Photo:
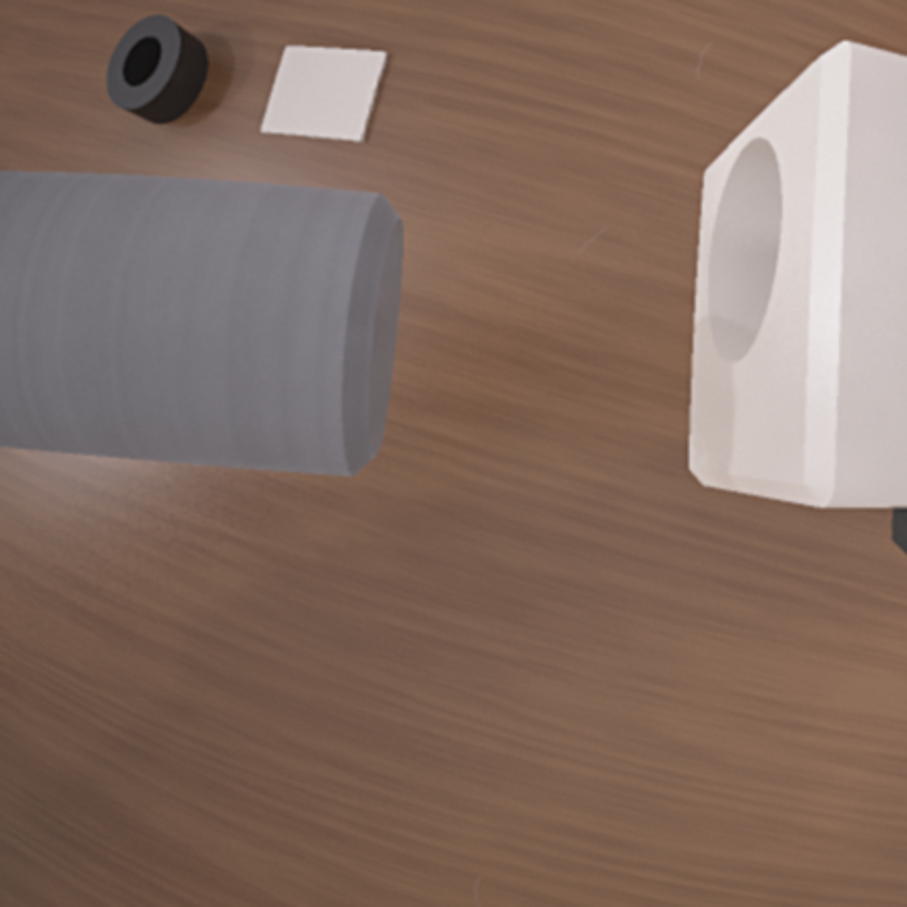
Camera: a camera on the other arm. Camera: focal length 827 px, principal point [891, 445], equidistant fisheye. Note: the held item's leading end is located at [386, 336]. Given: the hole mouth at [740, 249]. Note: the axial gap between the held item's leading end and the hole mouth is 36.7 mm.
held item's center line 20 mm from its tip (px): [185, 320]
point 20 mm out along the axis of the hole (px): [563, 231]
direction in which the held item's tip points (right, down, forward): [0.87, 0.07, 0.49]
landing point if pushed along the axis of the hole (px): [765, 358]
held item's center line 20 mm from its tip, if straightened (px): [185, 329]

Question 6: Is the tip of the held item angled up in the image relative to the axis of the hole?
no

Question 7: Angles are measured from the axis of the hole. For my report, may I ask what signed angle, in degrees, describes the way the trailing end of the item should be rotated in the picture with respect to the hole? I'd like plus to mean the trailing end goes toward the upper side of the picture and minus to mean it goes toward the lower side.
-2°

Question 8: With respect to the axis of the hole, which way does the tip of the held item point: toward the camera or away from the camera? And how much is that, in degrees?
0 deg

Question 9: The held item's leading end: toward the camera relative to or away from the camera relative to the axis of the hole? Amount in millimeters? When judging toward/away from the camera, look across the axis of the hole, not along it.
12 mm toward

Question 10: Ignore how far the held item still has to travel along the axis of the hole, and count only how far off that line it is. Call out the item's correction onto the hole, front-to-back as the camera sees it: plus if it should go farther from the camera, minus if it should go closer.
+12 mm

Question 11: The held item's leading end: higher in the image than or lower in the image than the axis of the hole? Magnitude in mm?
11 mm lower
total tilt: 2 deg
